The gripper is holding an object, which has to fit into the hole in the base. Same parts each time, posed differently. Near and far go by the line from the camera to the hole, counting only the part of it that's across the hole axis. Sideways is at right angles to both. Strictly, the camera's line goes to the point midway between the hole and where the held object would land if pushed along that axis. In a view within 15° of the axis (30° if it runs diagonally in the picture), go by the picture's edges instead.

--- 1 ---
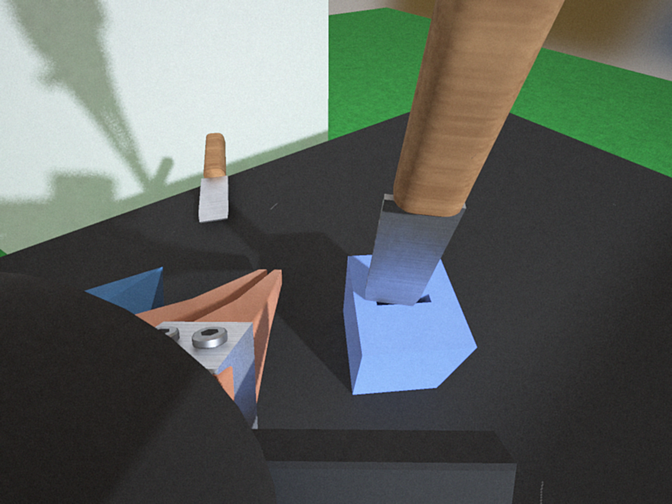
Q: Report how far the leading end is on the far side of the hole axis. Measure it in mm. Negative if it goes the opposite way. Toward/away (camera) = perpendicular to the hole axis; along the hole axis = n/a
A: -3.5
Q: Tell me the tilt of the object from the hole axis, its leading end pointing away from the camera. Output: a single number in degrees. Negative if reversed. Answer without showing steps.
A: 1
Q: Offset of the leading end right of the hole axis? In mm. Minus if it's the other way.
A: -4.8
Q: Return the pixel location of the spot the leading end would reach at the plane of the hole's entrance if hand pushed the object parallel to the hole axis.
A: [389, 302]

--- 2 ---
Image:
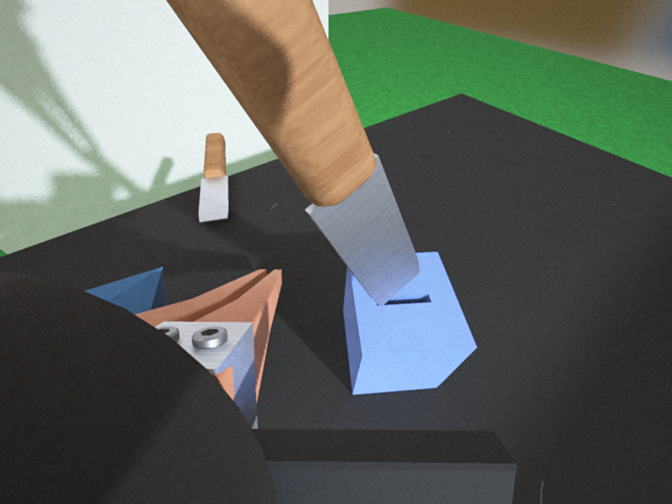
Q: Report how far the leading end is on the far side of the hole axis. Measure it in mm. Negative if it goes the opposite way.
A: -4.9
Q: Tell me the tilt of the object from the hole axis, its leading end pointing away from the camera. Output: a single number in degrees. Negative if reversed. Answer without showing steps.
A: 14
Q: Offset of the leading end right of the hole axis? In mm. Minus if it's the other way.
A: -2.6
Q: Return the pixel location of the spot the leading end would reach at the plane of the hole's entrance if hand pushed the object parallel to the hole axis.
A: [393, 307]
